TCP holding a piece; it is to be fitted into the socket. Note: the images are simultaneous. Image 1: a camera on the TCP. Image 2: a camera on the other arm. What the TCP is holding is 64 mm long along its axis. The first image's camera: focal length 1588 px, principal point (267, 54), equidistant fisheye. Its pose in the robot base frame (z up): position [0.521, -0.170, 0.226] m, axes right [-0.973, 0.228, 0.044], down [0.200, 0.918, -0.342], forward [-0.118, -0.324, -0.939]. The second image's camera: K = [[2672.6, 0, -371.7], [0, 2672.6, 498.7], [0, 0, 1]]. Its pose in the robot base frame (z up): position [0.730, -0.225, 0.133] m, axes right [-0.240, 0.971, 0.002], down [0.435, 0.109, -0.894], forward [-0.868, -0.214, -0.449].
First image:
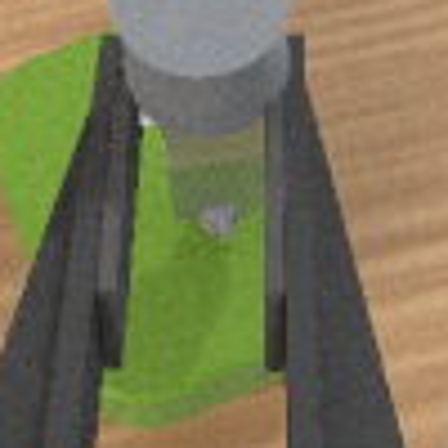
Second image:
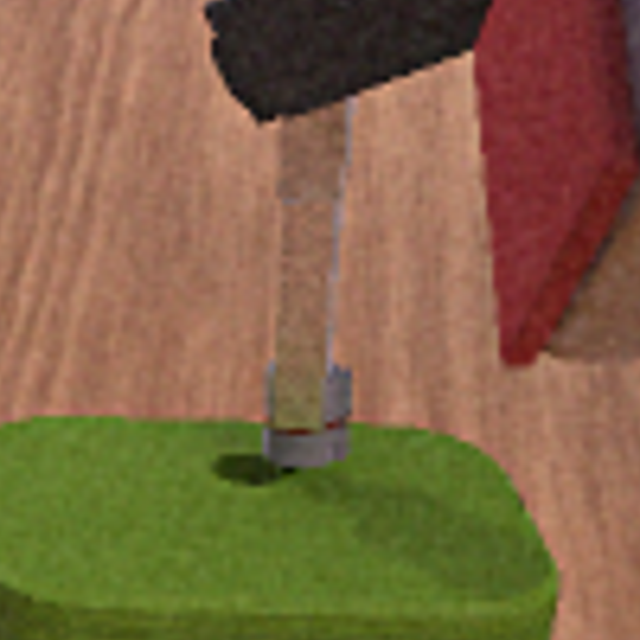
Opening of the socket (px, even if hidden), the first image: (208, 183)
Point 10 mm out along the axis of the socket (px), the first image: (208, 162)
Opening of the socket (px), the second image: (248, 469)
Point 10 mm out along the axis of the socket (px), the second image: (260, 366)
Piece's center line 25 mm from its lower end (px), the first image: (214, 143)
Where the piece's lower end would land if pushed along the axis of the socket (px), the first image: (220, 213)
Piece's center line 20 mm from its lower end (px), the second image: (310, 245)
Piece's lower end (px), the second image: (298, 453)
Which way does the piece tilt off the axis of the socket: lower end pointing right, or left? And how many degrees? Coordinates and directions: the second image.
4° right
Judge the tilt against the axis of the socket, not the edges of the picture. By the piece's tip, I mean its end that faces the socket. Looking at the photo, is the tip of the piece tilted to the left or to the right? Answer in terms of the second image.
To the right.
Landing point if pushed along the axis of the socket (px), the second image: (296, 471)
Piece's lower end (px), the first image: (220, 210)
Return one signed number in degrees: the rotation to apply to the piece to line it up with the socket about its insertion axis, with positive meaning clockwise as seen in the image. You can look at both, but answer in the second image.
-14
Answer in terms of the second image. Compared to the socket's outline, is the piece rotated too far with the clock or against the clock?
with
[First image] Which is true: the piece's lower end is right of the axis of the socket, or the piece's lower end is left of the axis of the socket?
Right
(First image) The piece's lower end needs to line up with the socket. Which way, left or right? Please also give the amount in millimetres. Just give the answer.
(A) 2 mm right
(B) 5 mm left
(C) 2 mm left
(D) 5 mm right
C
